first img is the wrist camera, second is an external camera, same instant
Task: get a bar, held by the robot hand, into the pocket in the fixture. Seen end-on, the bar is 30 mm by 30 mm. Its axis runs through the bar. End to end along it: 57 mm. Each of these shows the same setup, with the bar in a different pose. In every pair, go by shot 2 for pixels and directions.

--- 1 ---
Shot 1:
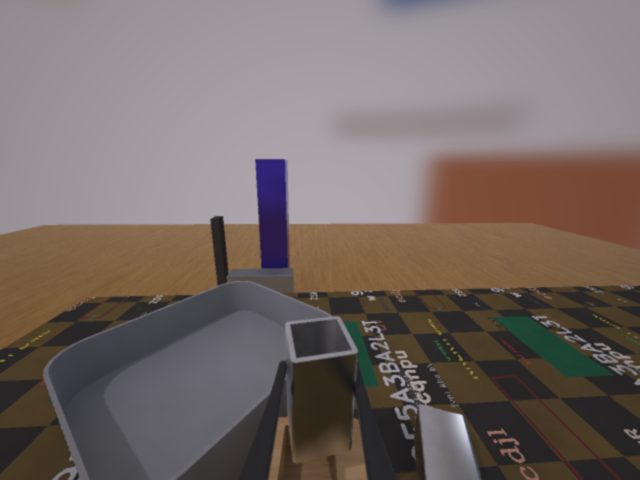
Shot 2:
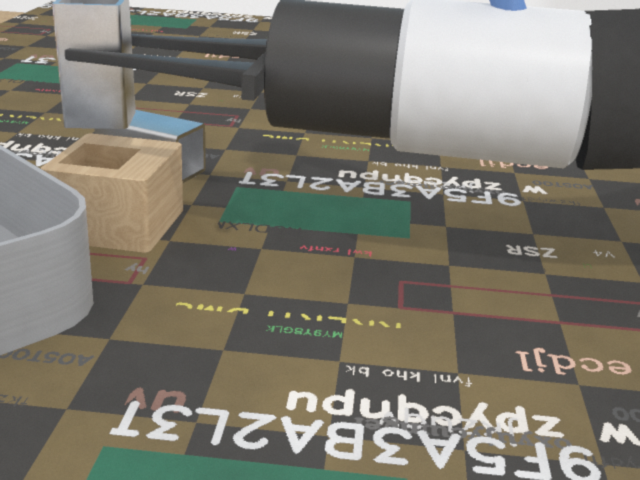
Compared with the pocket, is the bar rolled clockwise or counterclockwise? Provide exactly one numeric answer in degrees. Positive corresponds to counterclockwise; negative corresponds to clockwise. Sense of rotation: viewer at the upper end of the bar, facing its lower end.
13

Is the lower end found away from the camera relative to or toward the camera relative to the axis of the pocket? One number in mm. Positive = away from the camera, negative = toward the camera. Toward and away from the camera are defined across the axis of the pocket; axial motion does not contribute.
4

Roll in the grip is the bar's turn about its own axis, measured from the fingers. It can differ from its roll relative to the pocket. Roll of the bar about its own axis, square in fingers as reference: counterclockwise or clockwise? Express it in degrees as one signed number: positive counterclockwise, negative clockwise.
13

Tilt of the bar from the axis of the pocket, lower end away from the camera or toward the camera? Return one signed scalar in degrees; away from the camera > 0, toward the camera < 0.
-1

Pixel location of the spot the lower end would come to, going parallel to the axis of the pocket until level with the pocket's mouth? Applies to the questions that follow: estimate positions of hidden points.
[103, 152]

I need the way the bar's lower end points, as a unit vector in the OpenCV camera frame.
[-0.04, 0.91, 0.42]

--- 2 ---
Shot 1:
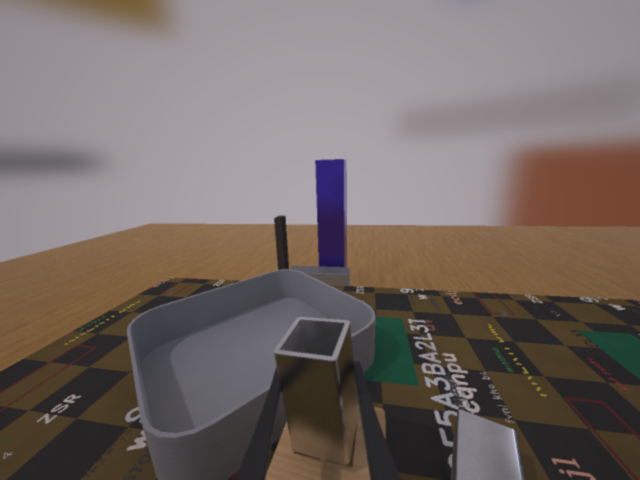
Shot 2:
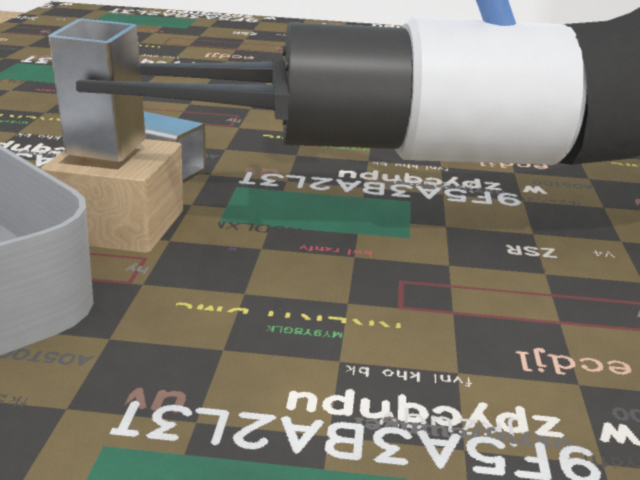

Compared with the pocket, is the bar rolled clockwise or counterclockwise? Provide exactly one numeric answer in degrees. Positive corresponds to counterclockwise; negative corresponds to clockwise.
-4

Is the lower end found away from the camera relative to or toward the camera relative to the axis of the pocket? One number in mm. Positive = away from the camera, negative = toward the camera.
-1

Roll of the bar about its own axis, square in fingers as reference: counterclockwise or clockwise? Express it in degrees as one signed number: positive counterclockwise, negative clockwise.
-18

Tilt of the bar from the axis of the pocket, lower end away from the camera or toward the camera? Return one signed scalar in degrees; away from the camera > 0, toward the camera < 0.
5

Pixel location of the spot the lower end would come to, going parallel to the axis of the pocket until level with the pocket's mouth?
[107, 156]

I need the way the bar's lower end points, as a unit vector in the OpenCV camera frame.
[-0.03, 0.86, 0.51]

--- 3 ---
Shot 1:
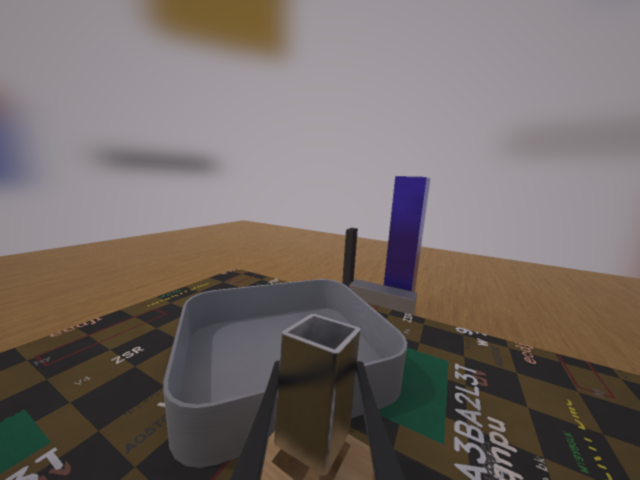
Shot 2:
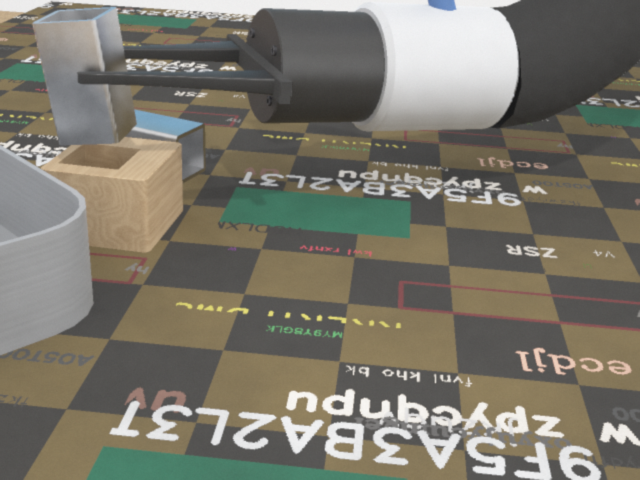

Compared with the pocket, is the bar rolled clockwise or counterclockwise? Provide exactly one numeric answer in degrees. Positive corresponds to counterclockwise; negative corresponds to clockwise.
3

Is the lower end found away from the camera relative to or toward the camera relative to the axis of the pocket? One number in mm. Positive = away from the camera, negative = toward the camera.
0

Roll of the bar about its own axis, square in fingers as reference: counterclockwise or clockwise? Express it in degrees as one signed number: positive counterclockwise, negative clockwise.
-29

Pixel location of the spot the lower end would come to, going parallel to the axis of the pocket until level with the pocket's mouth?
[100, 155]

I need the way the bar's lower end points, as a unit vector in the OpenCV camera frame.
[0.08, 0.90, 0.44]
